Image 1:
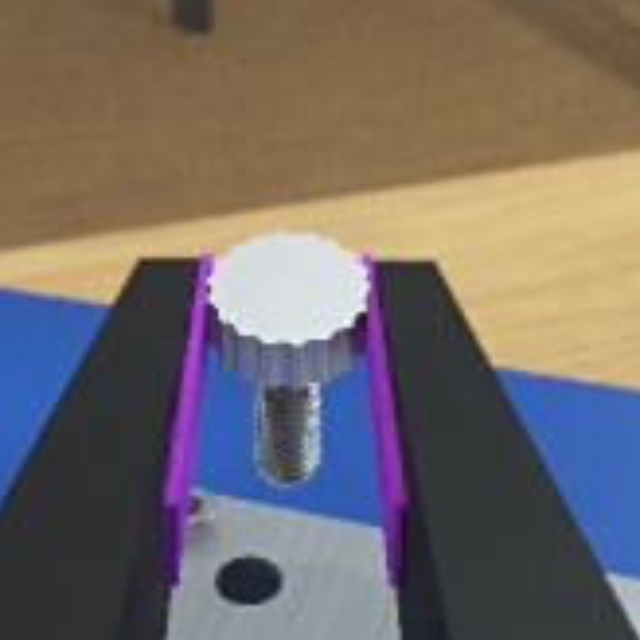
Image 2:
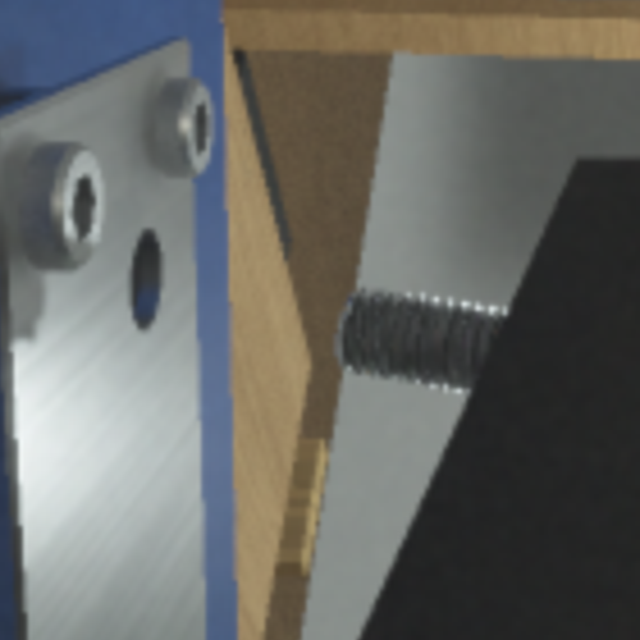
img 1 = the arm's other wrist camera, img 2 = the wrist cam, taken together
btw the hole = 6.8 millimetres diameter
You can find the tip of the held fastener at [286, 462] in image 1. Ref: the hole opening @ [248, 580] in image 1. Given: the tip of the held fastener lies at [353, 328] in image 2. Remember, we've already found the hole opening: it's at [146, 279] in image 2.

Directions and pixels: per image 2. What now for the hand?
Tilt the held fastener's tail end 8° toward the top of the picture and 12° to the far side, pivoting on its tip. Shift the held fastener 2.9 mm toward the top of the picture and 2.1 mm to the near side. Then push it straight in.
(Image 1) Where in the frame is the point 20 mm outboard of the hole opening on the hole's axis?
[249, 400]
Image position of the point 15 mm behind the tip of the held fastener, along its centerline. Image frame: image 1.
[288, 346]
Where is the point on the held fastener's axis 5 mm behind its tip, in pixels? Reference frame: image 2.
[423, 340]
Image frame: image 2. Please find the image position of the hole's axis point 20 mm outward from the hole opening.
[452, 286]
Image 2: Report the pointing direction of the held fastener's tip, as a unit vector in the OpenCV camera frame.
[-0.97, -0.14, 0.20]
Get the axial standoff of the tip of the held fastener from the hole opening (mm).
13.3
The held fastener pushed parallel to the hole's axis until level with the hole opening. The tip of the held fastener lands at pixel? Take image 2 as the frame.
[153, 324]
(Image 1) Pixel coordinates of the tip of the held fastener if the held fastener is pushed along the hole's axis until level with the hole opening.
[285, 579]
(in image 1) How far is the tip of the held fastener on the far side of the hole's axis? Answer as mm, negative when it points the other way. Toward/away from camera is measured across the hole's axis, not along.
0.1
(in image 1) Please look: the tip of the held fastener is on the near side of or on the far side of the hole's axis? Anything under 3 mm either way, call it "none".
none
